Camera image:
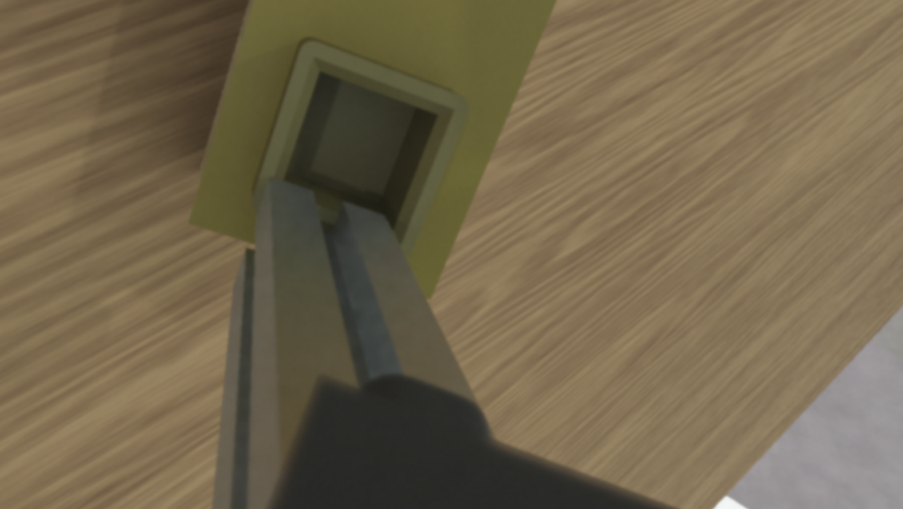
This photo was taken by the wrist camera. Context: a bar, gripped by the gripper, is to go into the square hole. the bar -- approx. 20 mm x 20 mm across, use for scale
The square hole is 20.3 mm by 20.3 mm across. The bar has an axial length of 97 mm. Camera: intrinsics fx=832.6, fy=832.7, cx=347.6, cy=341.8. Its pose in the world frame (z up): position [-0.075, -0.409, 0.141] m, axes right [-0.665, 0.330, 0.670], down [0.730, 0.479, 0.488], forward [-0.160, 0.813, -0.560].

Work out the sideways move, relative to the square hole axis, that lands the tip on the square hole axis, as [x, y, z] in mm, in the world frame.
[-15.5, -8.8, 1.7]
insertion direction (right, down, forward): [-0.09, -0.40, 0.91]
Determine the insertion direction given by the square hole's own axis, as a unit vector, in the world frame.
[-0.38, 0.52, -0.77]
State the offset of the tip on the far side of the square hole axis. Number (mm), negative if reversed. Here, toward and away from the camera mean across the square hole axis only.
12.7
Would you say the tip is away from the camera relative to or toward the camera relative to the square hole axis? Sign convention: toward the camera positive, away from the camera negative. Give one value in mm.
-12.7
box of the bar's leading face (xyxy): [232, 176, 384, 320]
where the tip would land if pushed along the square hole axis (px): (307, 251)
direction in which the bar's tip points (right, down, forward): [-0.09, -0.40, 0.91]
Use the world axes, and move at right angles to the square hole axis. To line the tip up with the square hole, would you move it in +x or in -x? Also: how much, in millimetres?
-x, 15.5 mm
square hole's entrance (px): (359, 156)
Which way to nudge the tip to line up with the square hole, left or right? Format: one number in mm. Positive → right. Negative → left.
12.6
